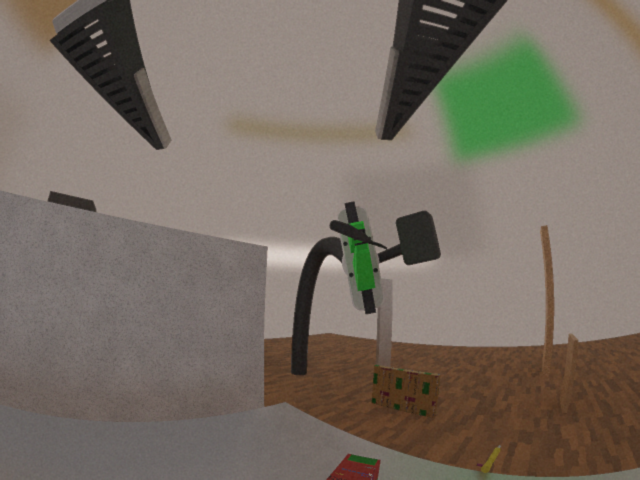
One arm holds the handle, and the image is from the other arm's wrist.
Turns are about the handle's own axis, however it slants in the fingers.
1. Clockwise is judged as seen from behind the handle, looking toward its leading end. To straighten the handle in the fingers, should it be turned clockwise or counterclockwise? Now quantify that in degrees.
31 degrees clockwise
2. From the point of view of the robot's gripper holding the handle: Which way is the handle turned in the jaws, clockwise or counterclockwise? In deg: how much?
31 degrees counterclockwise
